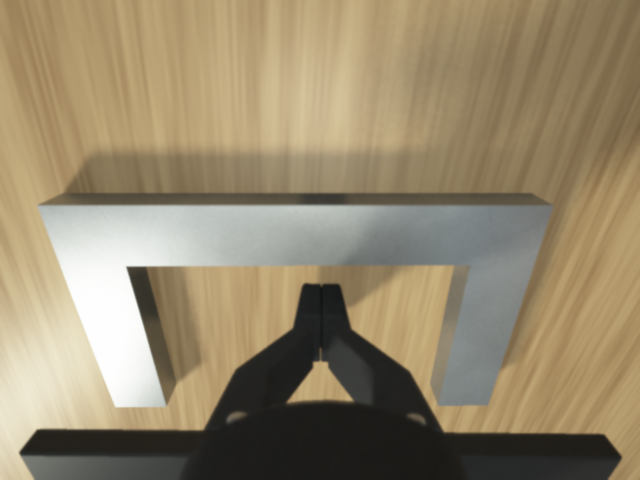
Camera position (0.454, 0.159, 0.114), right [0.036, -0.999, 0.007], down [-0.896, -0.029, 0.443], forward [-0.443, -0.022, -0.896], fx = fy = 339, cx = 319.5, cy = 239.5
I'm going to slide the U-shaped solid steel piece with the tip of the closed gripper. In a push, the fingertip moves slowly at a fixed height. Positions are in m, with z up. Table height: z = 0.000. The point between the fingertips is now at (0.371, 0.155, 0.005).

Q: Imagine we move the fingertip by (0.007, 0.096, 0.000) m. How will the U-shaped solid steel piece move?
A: It slides along with almost no turn.

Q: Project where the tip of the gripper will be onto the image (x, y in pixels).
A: (71, 285)

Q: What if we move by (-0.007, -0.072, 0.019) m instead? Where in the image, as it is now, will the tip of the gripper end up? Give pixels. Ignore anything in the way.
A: (521, 358)
